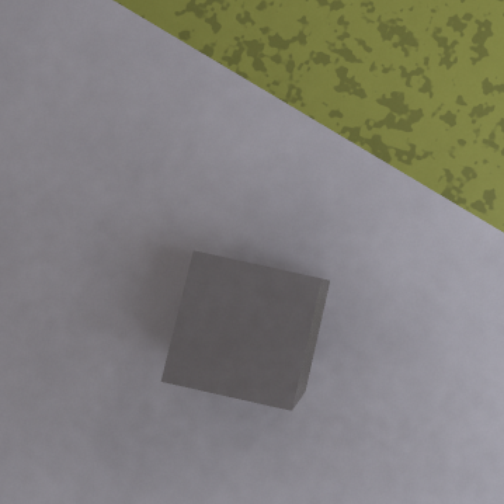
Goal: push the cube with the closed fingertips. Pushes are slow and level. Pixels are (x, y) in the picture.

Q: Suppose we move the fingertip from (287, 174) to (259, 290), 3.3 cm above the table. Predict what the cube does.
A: It slides along with almost no turn.

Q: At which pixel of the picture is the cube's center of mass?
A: (253, 326)

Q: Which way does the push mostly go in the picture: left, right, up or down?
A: down
